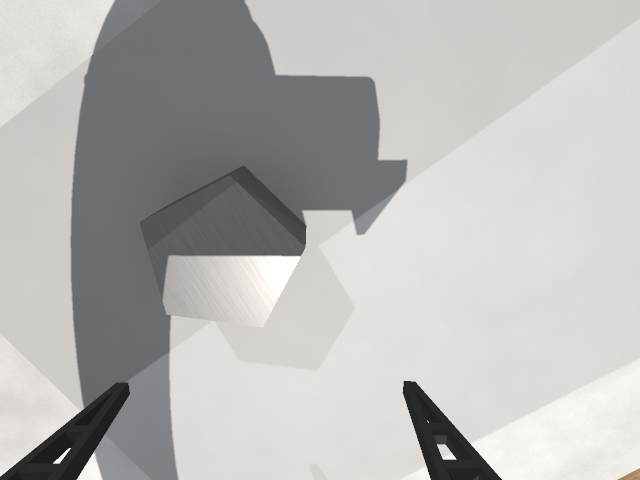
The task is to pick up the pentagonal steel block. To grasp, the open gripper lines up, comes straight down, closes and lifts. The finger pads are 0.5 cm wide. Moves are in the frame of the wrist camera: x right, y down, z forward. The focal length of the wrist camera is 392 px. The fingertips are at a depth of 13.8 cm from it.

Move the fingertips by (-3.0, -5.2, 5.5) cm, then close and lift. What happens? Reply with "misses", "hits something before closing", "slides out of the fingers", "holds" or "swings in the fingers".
holds

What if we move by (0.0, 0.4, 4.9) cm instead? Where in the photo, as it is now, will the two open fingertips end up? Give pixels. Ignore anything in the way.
(179, 357) and (381, 356)

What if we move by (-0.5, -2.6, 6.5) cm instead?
(181, 288) and (367, 289)

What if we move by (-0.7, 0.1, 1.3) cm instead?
(128, 378) and (378, 377)

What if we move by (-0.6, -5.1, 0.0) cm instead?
(111, 242) and (385, 243)

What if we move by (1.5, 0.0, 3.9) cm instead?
(204, 355) and (418, 355)

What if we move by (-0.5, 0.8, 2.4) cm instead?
(144, 385) and (378, 384)

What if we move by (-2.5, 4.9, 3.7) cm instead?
(113, 467) and (330, 465)

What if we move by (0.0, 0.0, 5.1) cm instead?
(181, 347) and (380, 347)
